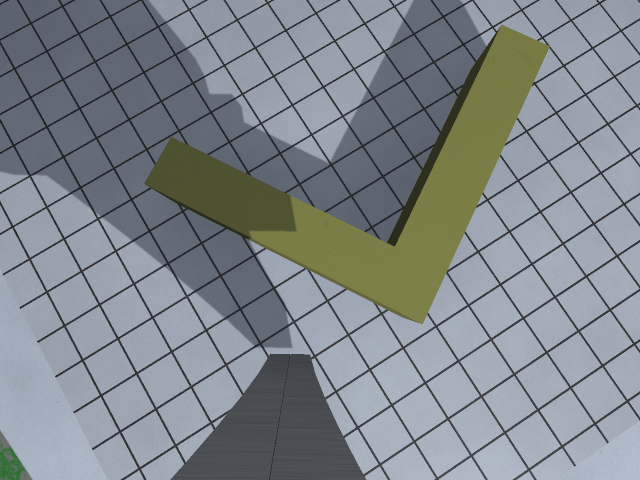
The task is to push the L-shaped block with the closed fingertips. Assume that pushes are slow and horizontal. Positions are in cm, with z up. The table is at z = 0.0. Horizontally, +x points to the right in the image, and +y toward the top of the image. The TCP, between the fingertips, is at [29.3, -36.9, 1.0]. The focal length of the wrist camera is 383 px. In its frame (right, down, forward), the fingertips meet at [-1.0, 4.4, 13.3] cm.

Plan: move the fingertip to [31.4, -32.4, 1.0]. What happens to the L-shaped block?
It slides along with almost no turn.
